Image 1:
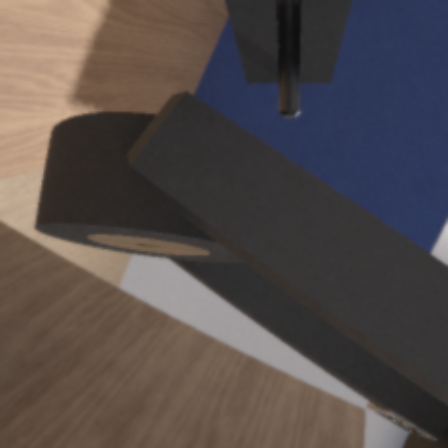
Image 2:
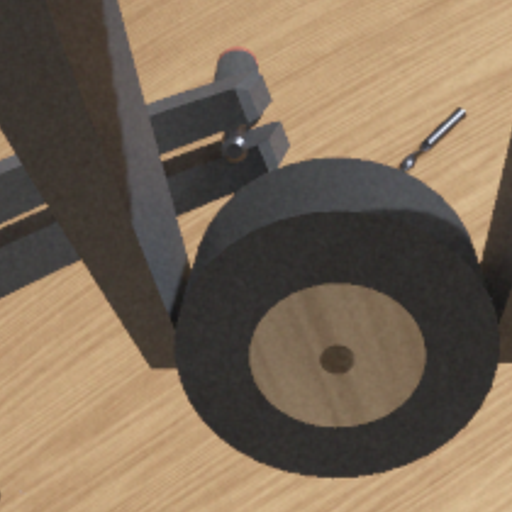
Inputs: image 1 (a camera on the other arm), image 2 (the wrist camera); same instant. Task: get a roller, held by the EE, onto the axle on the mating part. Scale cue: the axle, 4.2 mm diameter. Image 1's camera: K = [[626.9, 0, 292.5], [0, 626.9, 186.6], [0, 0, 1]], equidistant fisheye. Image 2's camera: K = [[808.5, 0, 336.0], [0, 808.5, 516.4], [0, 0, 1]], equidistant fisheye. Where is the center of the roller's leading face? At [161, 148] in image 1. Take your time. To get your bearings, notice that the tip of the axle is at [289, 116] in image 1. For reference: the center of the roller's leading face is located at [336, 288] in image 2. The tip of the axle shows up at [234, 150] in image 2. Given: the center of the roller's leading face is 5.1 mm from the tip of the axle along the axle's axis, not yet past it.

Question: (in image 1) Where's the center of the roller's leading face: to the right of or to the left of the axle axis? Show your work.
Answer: Leading end at [161, 148], axle at [289, 116]
Gap along the axis ≈ 5.1 mm
Pushed straight on, it lands at [162, 124]
Its miss has a component of 126.8 px to the left
Scale that way ≈ 4.96 px/mm
Offset = 126.8 / 4.96 = 25.6 mm
Answer: Left
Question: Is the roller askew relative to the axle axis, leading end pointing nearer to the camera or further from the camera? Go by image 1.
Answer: Further
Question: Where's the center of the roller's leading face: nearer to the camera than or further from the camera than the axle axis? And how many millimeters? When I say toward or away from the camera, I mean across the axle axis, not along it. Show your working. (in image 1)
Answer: Image 1: leading end at [161, 148], axle at [289, 116]
Image 2: leading end at [336, 288], axle at [234, 150]
Let g be the gap along the axis, d the offset away from image 1's camera, and s the offset to the right in image 1
s ≈ -25.6 mm
In image 1 it looks 6.4 mm out along the axis: 0.98 g + 0.2 d + 0.02 s = 6.4
In image 2 it looks 16.9 mm across the axis (right is positive): 0.96 d - 0.29 s = 16.9
Solving: g = 5.0 mm, d = 9.9 mm
Answer: Further, 9.9 mm
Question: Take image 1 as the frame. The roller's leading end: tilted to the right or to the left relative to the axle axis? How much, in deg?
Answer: Right, 6°
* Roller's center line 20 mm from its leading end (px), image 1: [148, 243]
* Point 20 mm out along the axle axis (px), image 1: [289, 219]
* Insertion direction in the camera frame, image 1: [0.00, -1.00, 0.09]
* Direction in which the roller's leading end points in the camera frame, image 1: [0.09, -0.97, 0.22]
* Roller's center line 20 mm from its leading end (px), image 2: [337, 358]
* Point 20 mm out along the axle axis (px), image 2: [233, 182]
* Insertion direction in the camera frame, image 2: [-0.11, -0.62, 0.78]
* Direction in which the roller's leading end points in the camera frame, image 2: [-0.01, -0.72, 0.69]
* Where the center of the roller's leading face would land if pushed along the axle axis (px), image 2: [332, 277]
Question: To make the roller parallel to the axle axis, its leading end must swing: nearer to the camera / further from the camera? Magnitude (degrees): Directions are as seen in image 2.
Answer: Further, 7°
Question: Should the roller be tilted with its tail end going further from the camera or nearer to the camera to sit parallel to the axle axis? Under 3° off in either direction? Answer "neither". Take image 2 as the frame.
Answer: Nearer
